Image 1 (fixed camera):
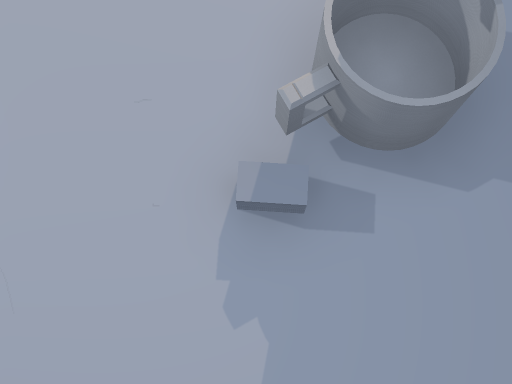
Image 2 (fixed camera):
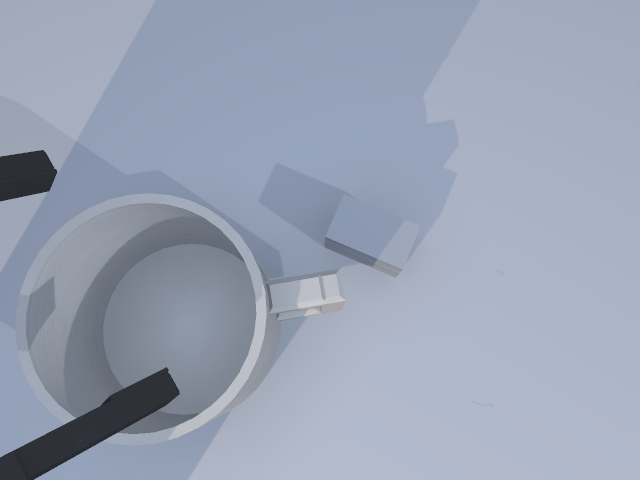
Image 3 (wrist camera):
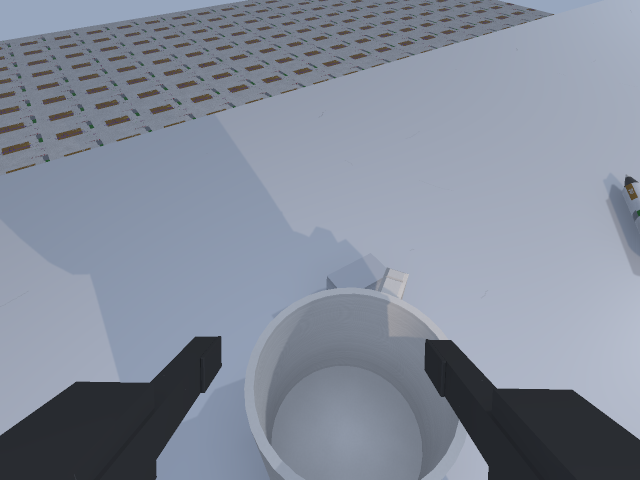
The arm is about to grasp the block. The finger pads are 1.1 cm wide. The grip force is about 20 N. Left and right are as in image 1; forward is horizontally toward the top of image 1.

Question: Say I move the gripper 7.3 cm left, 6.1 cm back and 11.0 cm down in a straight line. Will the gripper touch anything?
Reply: Yes.
